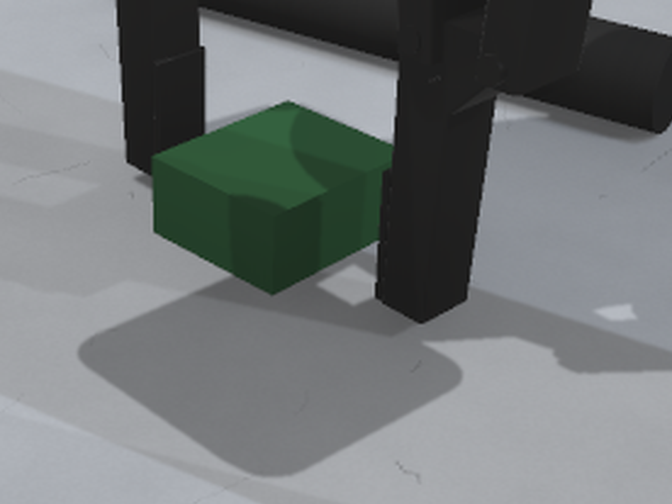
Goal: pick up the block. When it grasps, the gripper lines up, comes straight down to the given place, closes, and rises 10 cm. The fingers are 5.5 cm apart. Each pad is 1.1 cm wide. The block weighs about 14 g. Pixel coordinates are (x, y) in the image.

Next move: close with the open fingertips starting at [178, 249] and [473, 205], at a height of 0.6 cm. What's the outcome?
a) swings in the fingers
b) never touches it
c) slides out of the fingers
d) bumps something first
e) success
c
